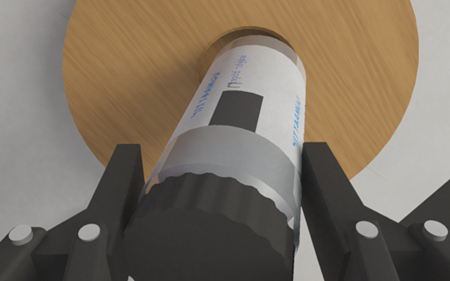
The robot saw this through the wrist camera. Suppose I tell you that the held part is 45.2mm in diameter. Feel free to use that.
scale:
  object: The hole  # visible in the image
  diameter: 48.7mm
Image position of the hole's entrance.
(246, 77)

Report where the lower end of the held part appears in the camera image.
(257, 79)

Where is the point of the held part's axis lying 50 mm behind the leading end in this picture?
(241, 137)

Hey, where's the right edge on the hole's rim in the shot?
(295, 65)

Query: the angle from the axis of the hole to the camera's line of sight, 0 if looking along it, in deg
27 degrees

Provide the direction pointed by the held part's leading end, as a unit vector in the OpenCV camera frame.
[0.23, -0.51, 0.83]

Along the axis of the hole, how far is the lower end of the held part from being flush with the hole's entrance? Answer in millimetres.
8.3 mm

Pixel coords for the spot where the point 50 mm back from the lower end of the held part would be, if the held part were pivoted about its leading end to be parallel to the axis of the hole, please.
(272, 139)

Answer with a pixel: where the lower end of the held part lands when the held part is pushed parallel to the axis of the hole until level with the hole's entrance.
(255, 71)

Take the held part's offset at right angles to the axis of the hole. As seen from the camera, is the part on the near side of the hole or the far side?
near

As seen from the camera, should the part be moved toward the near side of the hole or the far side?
far

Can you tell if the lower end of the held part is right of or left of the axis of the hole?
right

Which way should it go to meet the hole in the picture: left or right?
Left

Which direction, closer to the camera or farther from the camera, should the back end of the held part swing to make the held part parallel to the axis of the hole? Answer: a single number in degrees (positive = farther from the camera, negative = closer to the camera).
4

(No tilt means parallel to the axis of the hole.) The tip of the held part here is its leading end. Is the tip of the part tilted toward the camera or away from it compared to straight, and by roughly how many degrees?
Away from the camera, 4°

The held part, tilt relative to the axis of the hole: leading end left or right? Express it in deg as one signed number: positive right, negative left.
13

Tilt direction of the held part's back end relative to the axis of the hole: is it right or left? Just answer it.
left
